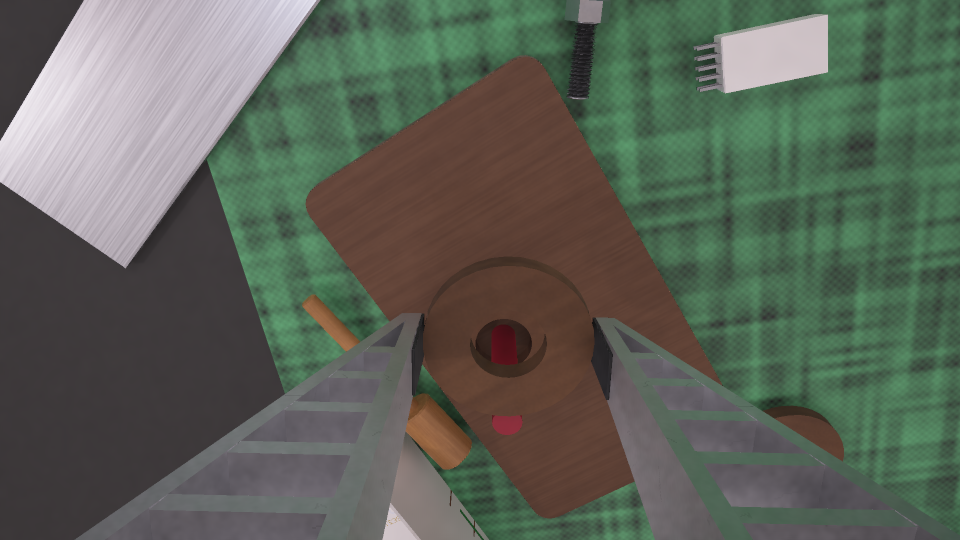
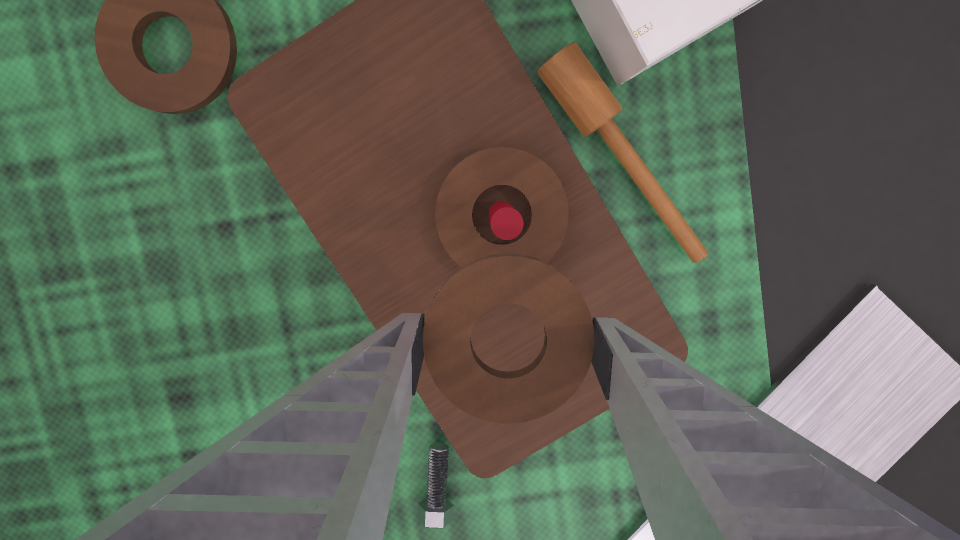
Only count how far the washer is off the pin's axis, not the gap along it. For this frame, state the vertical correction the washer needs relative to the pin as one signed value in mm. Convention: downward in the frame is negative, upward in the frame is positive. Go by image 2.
+25 mm
